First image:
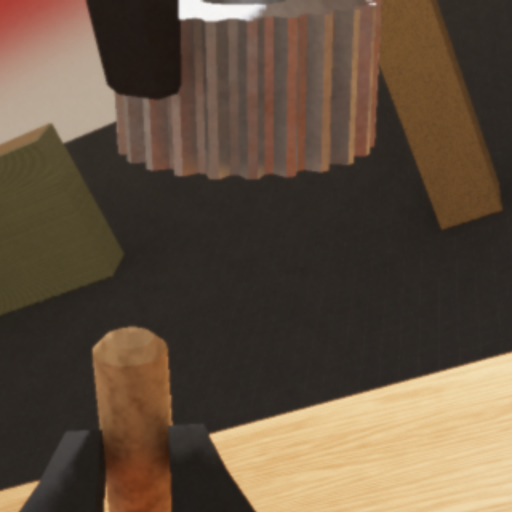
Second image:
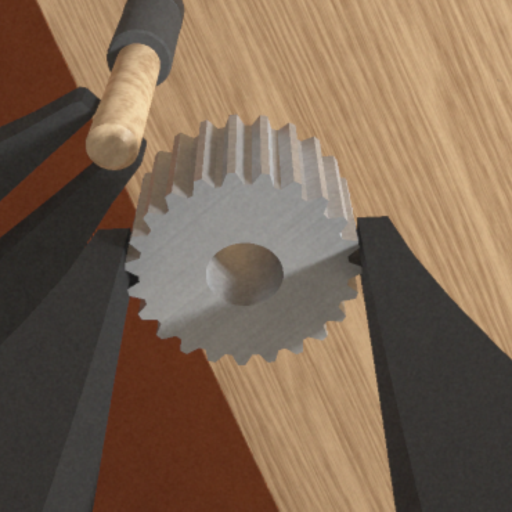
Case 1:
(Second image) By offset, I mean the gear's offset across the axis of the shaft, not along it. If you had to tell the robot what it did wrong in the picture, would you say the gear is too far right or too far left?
I'd say it's too far right.
